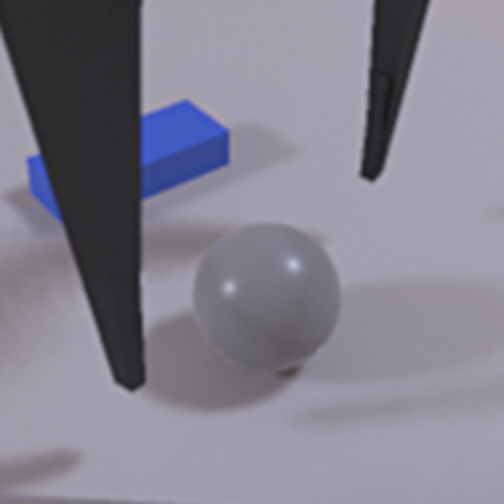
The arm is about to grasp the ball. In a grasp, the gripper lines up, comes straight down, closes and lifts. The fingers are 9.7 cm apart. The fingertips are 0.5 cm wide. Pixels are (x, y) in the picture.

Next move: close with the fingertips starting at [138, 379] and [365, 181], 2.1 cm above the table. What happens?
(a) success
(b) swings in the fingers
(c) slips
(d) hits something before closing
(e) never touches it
a
